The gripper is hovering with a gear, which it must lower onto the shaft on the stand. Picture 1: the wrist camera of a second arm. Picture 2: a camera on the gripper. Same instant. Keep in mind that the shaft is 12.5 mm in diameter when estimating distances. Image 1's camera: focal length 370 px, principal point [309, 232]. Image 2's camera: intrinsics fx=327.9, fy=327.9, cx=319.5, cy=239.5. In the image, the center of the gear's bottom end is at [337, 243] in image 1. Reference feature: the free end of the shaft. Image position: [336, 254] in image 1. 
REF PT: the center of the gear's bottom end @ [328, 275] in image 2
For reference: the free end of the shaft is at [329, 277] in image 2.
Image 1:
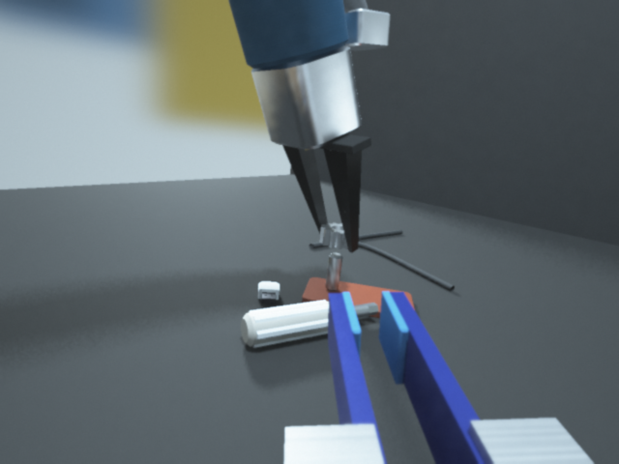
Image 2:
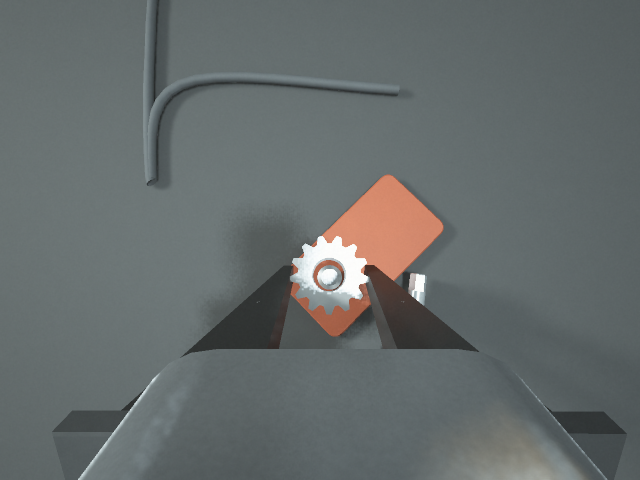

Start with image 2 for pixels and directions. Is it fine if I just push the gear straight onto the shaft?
Yes. It's lined up and straight, so slide it straight on.
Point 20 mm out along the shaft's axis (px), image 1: [339, 233]
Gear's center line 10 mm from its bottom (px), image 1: [339, 232]
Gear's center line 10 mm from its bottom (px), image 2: [329, 274]
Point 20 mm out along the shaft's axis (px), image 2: [330, 276]
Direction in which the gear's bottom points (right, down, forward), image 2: [0.02, 0.13, 0.99]
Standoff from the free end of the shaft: 10.5 mm
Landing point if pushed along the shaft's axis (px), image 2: [328, 275]
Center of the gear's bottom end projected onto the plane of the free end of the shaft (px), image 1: [336, 254]
